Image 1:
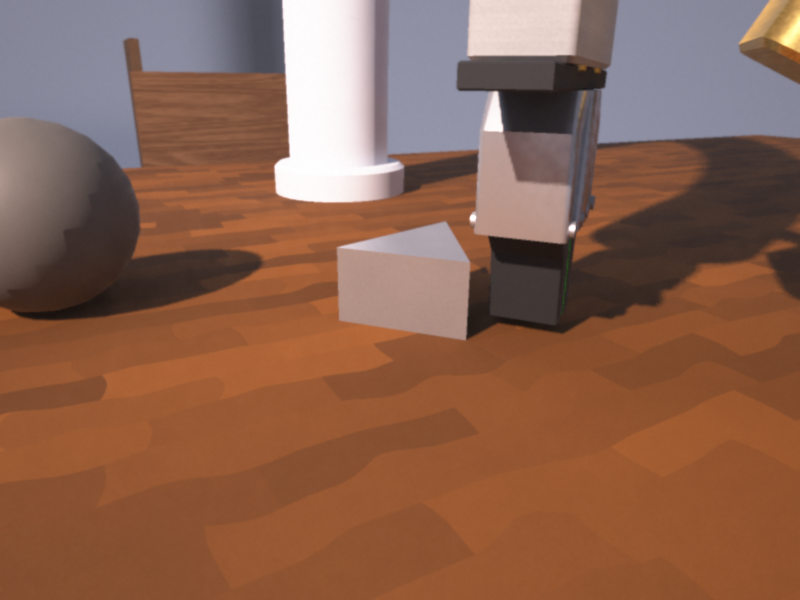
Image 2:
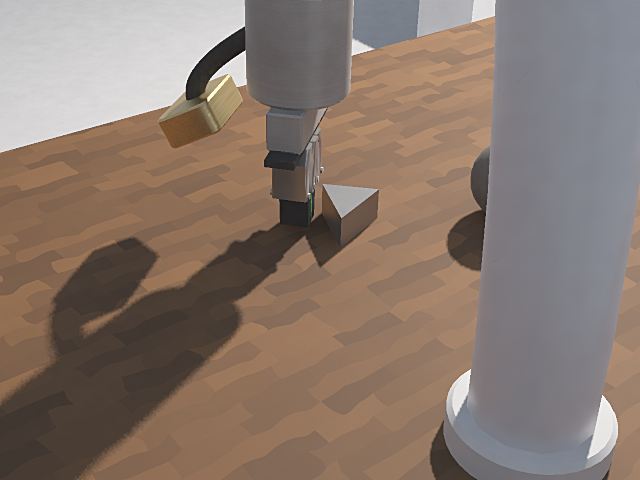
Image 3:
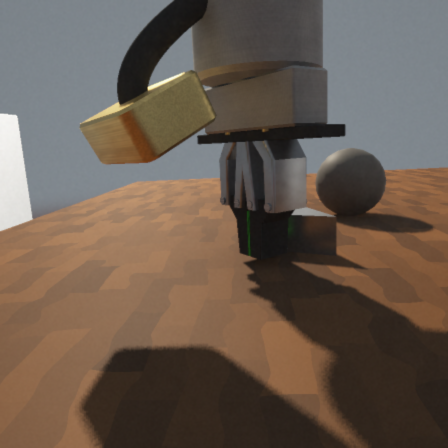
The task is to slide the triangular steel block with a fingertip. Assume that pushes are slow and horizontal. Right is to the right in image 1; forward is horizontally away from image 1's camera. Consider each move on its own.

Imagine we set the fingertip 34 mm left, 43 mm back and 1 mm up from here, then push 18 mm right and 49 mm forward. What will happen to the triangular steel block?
It slides, and turns counterclockwise by about 65° (seen from above).

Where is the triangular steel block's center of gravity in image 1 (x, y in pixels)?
[417, 278]

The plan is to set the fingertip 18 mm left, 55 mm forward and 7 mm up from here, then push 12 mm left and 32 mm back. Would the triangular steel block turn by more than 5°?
No

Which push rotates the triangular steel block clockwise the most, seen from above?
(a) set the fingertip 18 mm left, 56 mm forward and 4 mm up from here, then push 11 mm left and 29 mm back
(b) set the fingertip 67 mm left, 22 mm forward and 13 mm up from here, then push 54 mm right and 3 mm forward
(b)

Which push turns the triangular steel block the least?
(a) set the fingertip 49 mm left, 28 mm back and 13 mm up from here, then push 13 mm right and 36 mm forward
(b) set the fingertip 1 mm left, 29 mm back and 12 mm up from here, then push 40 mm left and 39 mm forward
(a)
